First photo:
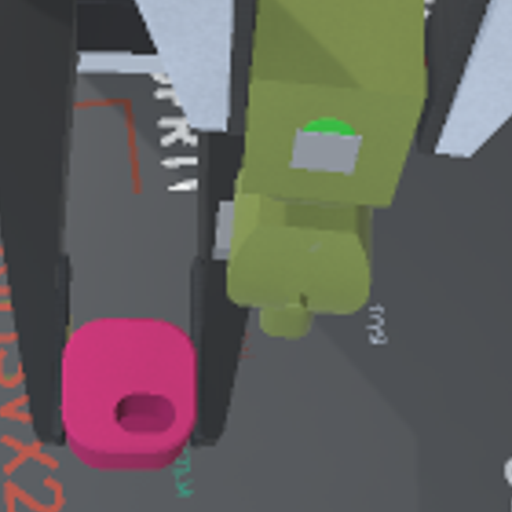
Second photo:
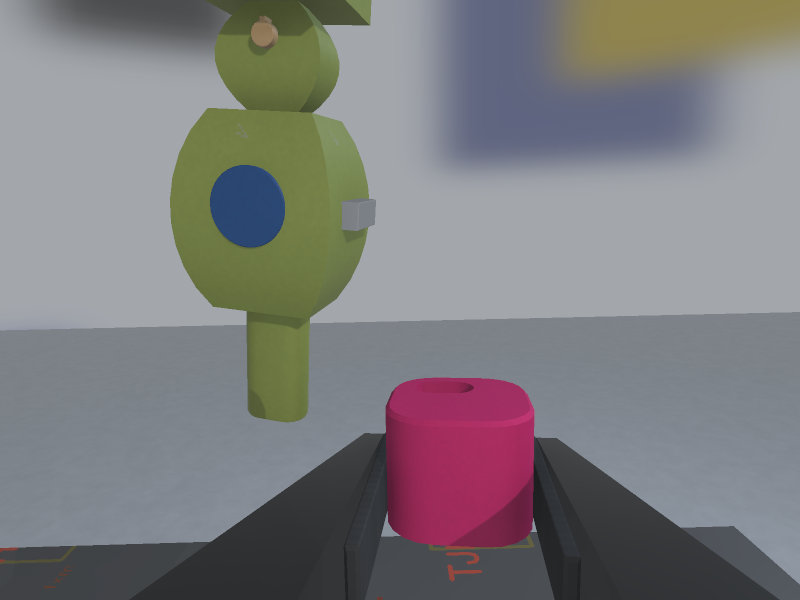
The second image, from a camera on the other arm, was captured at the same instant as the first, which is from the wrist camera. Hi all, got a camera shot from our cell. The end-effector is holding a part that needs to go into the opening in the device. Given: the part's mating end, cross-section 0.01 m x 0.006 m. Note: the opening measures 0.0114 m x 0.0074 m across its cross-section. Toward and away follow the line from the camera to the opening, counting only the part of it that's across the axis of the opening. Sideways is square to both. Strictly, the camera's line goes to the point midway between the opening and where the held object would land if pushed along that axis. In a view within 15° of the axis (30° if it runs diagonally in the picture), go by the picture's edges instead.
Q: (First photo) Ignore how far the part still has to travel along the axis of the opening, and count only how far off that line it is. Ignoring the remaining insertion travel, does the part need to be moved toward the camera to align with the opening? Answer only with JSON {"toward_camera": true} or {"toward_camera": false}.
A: {"toward_camera": true}

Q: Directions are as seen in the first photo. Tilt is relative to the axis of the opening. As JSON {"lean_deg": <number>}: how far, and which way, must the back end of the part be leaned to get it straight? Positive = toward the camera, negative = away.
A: {"lean_deg": 5}

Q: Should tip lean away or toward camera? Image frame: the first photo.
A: away

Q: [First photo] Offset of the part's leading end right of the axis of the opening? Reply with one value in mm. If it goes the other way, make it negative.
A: 18.0

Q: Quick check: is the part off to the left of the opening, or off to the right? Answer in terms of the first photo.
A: It's off to the right.

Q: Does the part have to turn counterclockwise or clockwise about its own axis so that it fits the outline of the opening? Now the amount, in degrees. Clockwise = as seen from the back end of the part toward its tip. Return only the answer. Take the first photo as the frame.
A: Counterclockwise, 6°

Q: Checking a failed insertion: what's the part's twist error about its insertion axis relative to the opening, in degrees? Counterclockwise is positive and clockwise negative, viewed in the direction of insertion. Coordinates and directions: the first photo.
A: -6°
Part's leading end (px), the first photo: (285, 323)
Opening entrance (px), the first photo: (144, 413)
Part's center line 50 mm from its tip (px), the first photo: (311, 180)
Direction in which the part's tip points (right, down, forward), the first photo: [-0.09, 0.31, 0.95]
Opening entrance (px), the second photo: (444, 387)
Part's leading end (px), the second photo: (277, 411)
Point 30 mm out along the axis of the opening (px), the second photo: (442, 230)
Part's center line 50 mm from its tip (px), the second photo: (278, 84)
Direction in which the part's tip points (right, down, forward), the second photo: [-0.06, 0.96, 0.26]
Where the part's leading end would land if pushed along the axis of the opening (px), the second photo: (278, 416)
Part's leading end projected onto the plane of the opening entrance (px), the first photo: (284, 325)
